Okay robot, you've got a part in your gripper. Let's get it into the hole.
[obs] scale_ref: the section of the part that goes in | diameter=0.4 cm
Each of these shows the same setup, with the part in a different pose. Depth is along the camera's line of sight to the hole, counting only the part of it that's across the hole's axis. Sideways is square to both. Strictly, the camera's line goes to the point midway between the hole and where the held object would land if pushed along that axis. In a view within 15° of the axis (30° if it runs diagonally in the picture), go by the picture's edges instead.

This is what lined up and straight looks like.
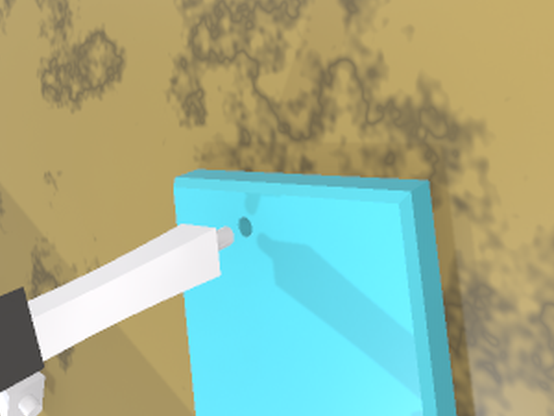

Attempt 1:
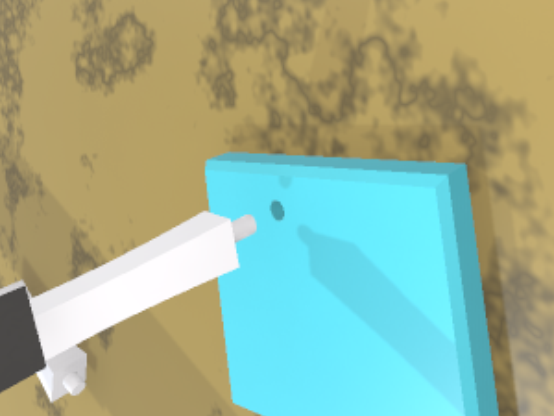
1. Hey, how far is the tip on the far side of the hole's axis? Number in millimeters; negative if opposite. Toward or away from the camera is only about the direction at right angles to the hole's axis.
0
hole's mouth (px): [276, 210]

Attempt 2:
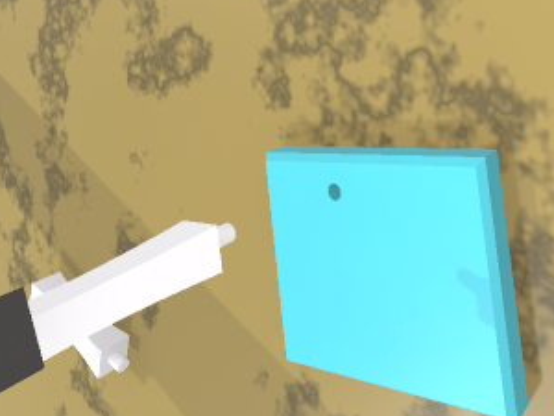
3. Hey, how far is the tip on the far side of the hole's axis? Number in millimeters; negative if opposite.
1
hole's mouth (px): [334, 192]

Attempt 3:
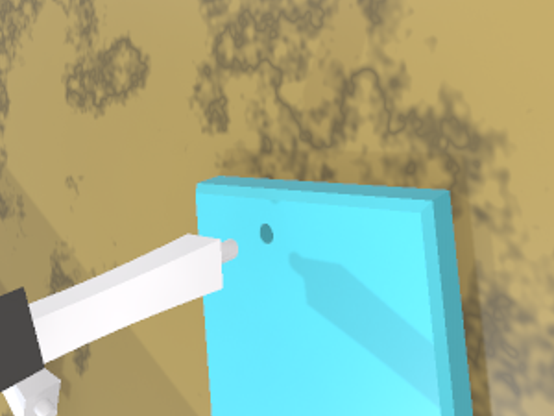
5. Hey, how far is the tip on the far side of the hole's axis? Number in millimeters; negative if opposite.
1
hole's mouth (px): [265, 233]

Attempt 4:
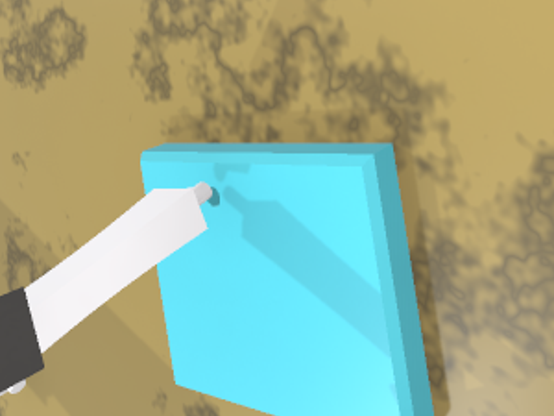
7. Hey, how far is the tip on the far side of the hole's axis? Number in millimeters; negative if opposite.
-3
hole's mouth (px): [212, 197]

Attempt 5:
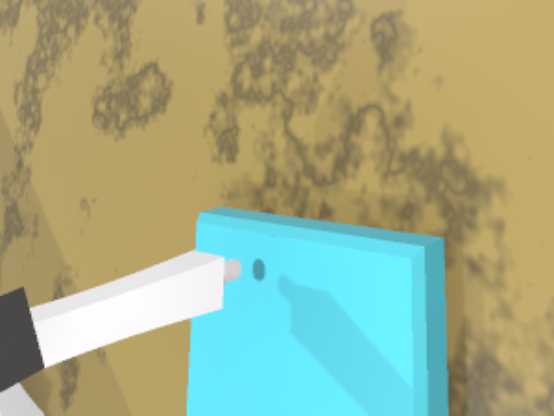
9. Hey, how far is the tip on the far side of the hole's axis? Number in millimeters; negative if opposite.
-1
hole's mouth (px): [258, 270]

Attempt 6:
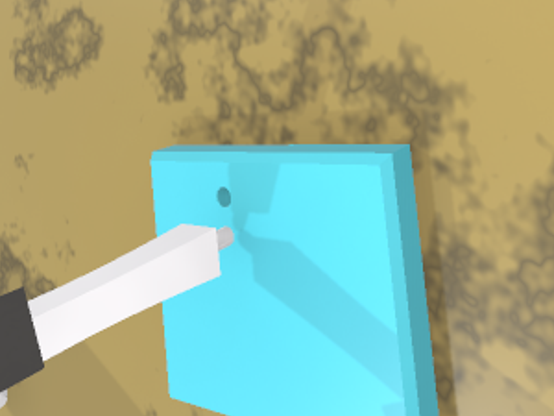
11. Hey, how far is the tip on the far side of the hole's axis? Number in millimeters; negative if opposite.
0
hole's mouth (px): [223, 197]

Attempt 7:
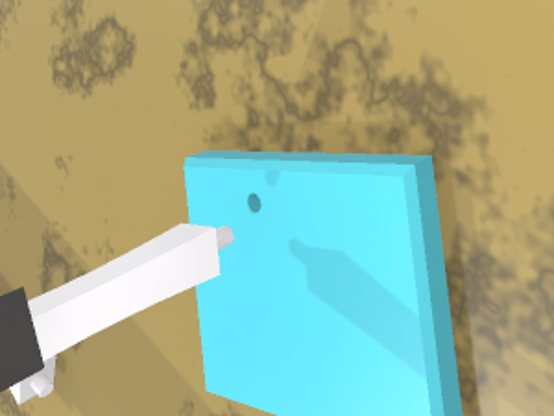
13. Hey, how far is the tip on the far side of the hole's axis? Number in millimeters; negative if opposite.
0
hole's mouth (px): [253, 203]
